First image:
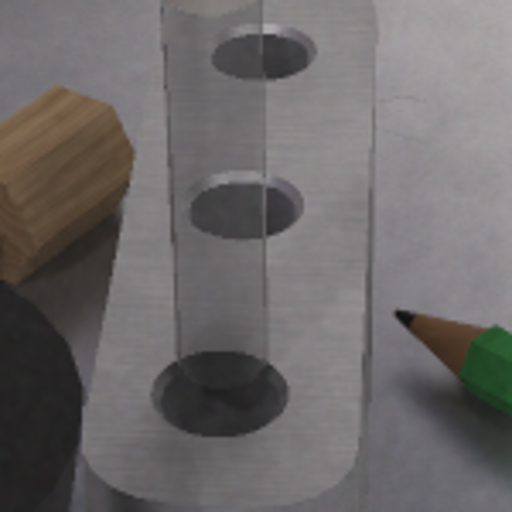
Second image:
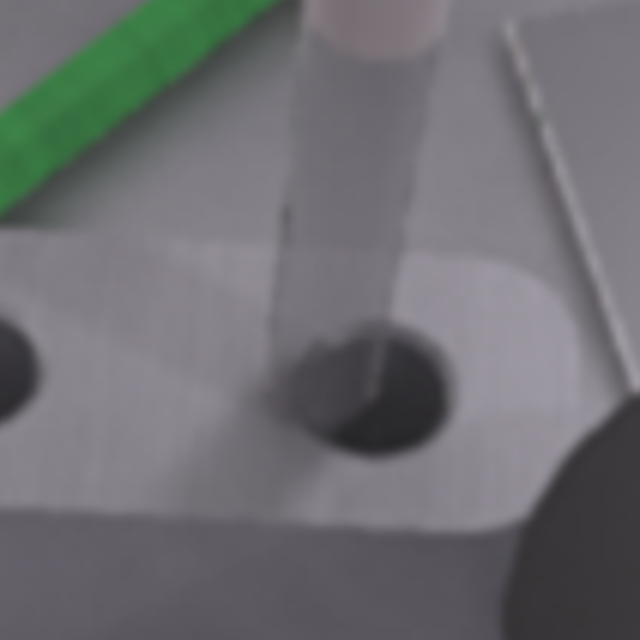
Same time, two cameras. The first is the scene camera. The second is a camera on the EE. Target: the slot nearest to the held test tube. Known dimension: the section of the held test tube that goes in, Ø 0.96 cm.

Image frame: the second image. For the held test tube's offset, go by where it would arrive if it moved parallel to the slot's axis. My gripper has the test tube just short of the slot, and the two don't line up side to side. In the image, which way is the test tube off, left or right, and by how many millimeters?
Left, 4.7 mm
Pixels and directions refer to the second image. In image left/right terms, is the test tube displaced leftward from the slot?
Yes
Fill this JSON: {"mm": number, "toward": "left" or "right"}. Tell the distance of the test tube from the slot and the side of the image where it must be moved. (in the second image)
{"mm": 4.7, "toward": "right"}
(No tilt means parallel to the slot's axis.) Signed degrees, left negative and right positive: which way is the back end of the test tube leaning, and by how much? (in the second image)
+6°
